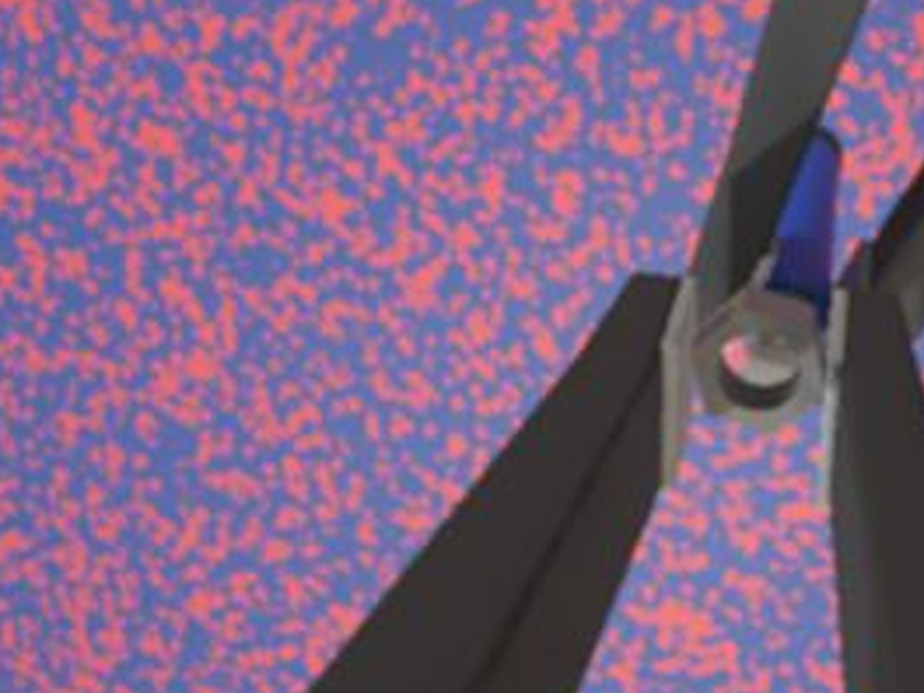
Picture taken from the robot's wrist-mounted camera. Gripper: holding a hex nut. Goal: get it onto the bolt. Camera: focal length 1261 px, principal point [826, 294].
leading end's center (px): [763, 347]
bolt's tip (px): [777, 375]
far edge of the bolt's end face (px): [772, 403]
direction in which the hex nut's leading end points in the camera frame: [0.03, -0.35, 0.94]
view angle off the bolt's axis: 33 degrees
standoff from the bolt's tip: 2.9 mm
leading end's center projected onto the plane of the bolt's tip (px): [765, 333]
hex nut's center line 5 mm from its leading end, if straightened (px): [759, 372]
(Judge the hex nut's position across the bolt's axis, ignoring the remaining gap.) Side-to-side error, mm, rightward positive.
-1.9 mm
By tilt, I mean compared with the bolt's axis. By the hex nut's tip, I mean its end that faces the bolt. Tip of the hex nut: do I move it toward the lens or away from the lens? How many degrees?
Toward the lens, 9°
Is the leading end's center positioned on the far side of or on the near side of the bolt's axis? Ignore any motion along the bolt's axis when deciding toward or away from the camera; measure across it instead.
near side
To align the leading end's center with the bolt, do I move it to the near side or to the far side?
far side
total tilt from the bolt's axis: 9 degrees
